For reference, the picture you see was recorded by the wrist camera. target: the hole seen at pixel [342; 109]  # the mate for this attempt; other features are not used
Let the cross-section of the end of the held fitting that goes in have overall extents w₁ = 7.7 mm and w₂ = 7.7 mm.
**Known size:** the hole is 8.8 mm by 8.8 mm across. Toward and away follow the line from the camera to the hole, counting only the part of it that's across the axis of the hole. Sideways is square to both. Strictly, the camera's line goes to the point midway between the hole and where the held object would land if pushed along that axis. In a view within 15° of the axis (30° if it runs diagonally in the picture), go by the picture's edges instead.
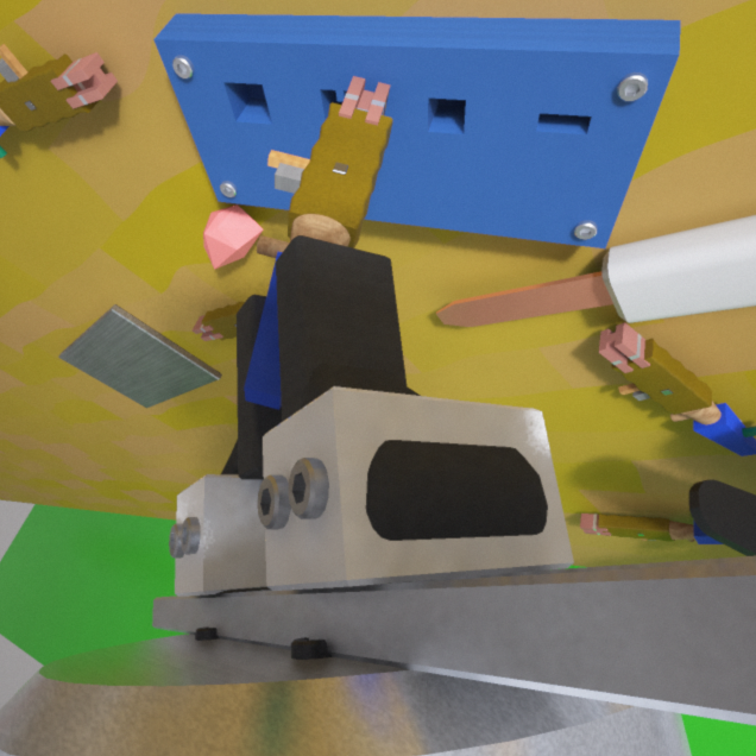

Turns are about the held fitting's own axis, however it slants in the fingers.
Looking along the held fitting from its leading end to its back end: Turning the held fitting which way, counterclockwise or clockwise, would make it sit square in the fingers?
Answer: counterclockwise
